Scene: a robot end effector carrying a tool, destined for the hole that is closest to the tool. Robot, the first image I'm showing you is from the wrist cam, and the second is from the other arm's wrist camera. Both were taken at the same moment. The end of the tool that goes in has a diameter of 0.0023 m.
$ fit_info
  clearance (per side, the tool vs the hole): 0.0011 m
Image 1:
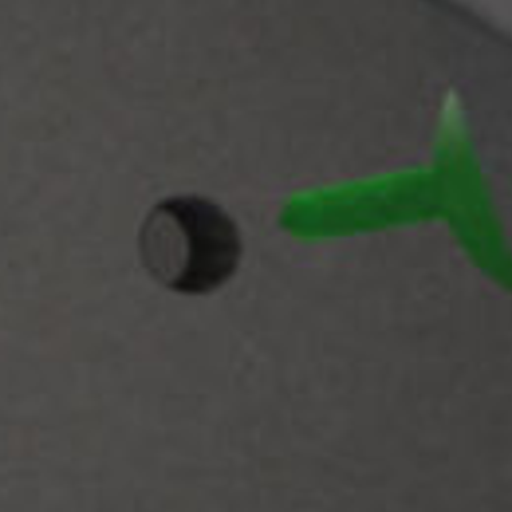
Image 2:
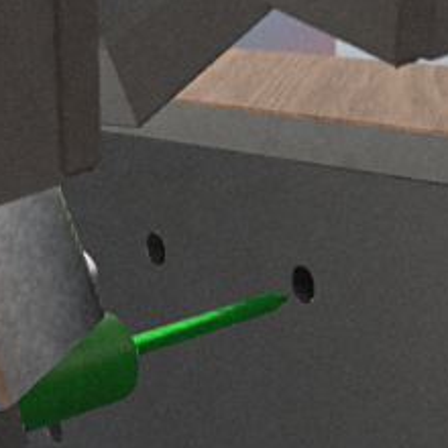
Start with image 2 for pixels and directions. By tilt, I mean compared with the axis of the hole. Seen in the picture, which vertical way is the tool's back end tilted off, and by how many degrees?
Down, 3.5°
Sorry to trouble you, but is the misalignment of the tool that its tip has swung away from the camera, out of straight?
Yes
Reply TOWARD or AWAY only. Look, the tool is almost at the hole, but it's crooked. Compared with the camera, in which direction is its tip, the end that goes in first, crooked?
AWAY
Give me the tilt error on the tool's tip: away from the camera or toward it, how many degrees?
Away from the camera, 11.4°
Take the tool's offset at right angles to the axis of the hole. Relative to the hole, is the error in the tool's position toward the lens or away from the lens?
Toward the lens
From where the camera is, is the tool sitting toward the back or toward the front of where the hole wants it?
front
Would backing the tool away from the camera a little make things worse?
No
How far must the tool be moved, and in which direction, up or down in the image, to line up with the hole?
1.0 mm up
